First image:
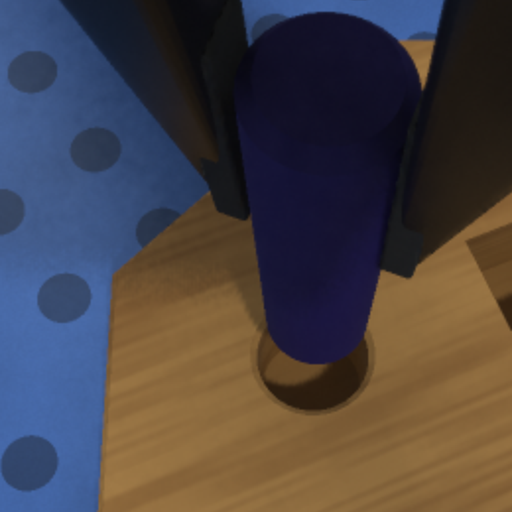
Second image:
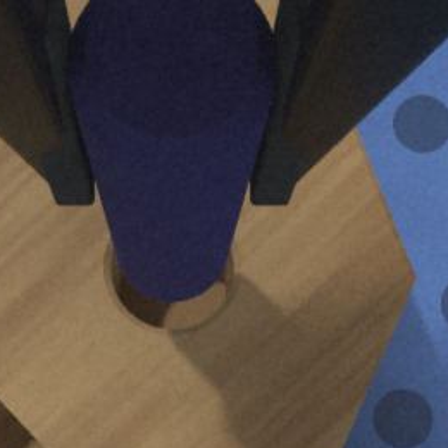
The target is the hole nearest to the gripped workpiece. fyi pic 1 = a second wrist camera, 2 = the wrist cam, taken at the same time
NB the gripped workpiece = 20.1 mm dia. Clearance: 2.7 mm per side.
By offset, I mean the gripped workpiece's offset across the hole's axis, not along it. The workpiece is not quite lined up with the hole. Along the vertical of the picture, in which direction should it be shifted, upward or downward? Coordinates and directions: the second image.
Upward

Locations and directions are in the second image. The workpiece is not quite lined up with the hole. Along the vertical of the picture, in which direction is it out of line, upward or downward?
Downward
